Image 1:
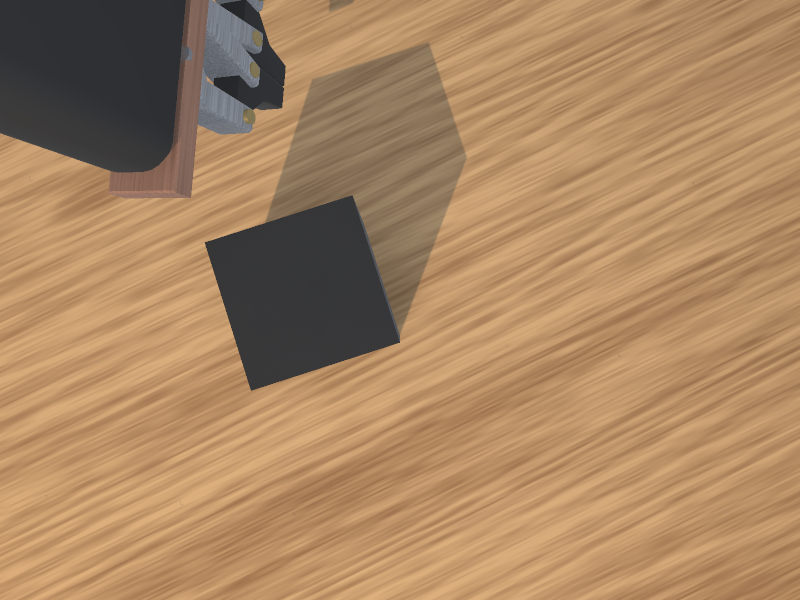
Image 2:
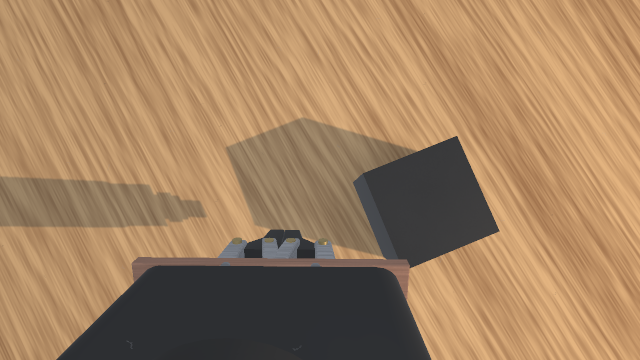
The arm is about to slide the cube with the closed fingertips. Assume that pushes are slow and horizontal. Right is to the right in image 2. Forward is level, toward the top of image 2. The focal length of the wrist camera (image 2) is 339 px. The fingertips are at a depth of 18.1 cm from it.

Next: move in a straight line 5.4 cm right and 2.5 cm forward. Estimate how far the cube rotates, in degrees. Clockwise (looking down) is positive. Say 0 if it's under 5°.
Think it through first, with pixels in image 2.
The push goes from [284, 238] to [385, 191].
In image 2, it goes mostly right.
The center of mass is at [416, 203]. Projected to the push's height, it's at [423, 202].
The push's line passes above the center of mass.
Pushing right, above the center of mass, turns it clockwise.
Answer: 6
